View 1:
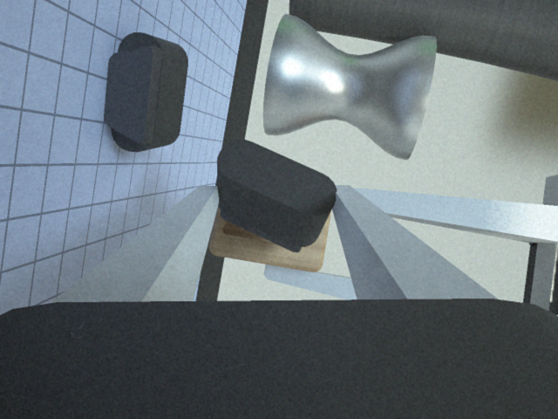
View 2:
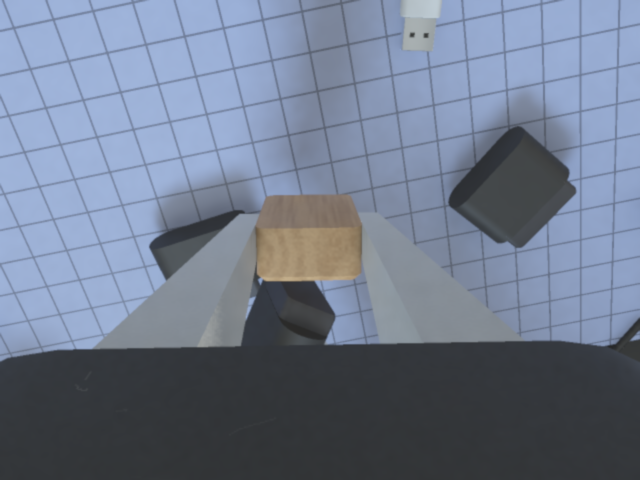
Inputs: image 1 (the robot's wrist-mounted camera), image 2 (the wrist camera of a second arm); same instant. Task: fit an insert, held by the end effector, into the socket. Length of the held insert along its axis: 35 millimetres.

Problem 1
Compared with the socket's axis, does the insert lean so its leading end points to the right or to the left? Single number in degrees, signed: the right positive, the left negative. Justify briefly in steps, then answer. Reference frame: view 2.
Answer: Leading end at [301, 287]
20 mm back along its center line: [279, 337]
If it were straight, that would be at [302, 341]
The difference has a component of 22.8 px to the left
At about 2.9 px/mm, that's 22.8 / 2.9 = 7.9 mm
Its tail end leans asin(7.9 / 20) = 23° that way, so its leading end points to the right
Answer: 23
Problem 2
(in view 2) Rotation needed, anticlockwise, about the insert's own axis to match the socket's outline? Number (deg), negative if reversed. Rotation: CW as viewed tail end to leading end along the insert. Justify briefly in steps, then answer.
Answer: Across its leading end, its midline runs from [280, 281] to [322, 292]
Matched to the socket, that would run from [280, 278] to [323, 295]
So it's rolled about 17° clockwise
Answer: 17
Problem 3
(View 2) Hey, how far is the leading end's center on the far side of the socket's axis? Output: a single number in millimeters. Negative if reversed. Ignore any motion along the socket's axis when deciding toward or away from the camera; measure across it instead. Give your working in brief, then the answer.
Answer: Leading end at [301, 287], socket at [301, 254]
Gap along the axis ≈ 11.4 mm
Pushed straight in, it lands at [301, 254]
Its miss has a component of 0.1 px nearer to the camera
Scale that way ≈ 0.89 px/mm
Offset = 0.1 / 0.89 = 0.1 mm
Answer: -0.1
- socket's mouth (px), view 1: [265, 221]
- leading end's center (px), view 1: [267, 220]
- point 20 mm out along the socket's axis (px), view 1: [267, 219]
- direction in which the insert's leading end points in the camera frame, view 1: [-0.12, 0.46, 0.88]
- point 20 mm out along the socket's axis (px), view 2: [302, 310]
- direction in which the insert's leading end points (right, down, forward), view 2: [0.39, -0.89, -0.23]
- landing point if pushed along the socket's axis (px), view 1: [265, 221]
